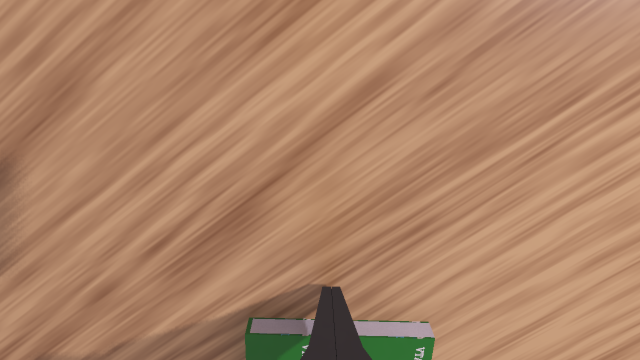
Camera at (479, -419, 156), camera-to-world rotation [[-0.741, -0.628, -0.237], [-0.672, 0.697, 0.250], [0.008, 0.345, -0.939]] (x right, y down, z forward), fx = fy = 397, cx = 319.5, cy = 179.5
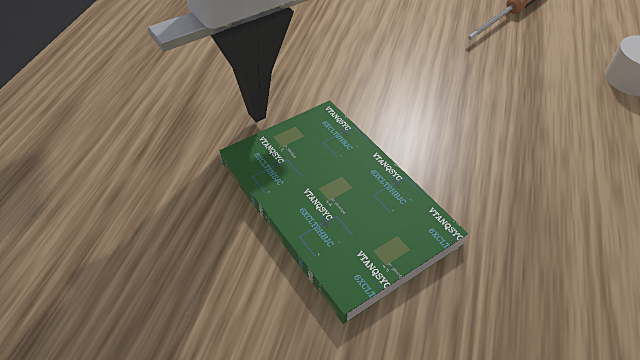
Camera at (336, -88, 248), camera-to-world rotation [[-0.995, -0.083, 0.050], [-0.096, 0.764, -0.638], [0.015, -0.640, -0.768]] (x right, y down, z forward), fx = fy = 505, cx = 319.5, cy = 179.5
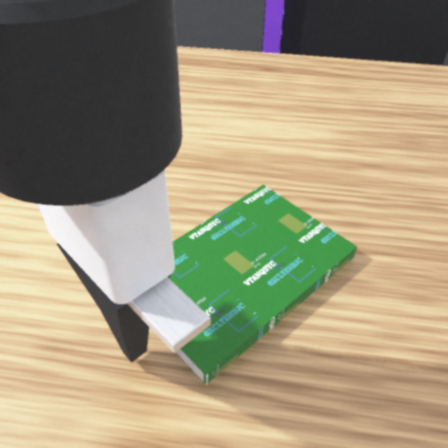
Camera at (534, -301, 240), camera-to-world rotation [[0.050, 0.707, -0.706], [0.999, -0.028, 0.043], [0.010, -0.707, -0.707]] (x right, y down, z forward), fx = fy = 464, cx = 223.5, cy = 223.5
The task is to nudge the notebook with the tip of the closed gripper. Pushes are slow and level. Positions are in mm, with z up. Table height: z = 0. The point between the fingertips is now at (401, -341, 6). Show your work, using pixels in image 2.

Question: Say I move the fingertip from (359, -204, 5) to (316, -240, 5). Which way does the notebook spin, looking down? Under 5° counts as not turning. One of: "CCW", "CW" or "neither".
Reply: Center of mass: (335, 195)
Path: (290, 305) to (374, 253)
Looking along the push, its line passes 46 mm right of the center of mass.
Pushing on the right turns it counterclockwise.
Answer: CCW
